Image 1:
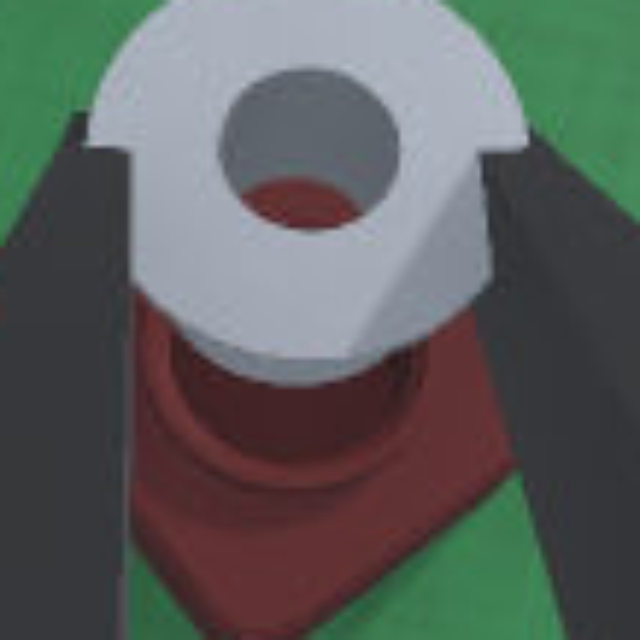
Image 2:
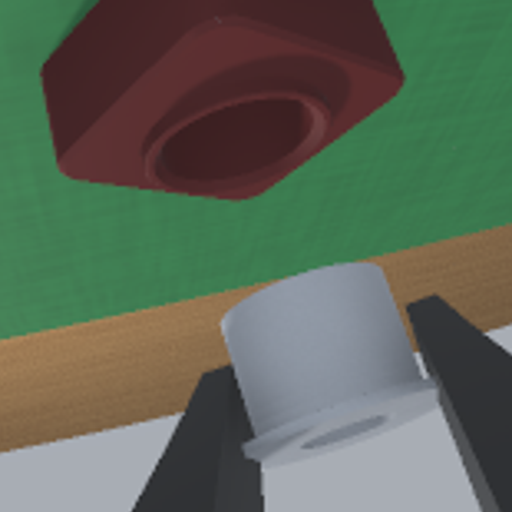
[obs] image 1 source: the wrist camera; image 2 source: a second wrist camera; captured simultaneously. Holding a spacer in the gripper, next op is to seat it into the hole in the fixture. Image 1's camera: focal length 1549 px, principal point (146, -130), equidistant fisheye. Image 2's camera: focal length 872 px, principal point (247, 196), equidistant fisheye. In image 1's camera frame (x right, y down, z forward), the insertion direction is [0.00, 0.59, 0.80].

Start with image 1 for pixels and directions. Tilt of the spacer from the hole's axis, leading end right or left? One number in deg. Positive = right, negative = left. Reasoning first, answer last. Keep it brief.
Leading end at (294, 249)
20 mm back along its center line: (305, 176)
If it were straight, that would be at (310, 176)
The difference has a component of 5.1 px left
At about 9.5 px/mm, that's 5.1 / 9.5 = 0.5 mm
Its back end leans asin(0.5 / 20) = 1° that way, so its leading end points right
Answer: 1

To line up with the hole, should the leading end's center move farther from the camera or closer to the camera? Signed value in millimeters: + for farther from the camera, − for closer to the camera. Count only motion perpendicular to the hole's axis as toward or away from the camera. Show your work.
Image 1: leading end at (294, 249), hole at (292, 344)
Image 2: leading end at (302, 301), hole at (240, 148)
Let g be the gap along the axis, d the offset away from image 1's camera, and s the offset to the right in image 1
s ≈ -2.6 mm
In image 1 it looks 10.9 mm out along the axis: 0.34 g + 0.94 d + 0.02 s = 10.9
In image 2 it looks 31.8 mm out along the axis: 0.89 g + 0.44 d - 0.08 s = 31.8
Solving: g = 36.2 mm, d = -1.4 mm
Answer: 1.4

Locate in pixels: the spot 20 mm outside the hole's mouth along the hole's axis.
(306, 293)

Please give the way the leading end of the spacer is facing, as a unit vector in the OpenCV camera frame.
[0.03, 0.59, 0.81]

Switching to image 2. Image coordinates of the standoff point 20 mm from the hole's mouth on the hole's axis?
(266, 233)

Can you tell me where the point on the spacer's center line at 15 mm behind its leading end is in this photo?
(327, 372)

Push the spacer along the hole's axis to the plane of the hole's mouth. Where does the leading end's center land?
(252, 143)

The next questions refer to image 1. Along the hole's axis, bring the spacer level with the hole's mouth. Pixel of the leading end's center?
(272, 348)
